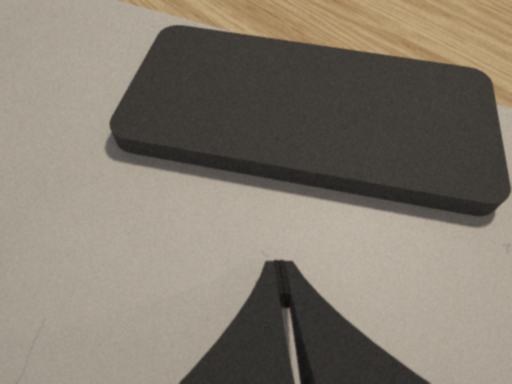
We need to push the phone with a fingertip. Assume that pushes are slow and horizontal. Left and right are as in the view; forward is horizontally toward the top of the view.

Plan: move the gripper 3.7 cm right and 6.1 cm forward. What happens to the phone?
It slides, and turns counterclockwise by about 20° (seen from above).
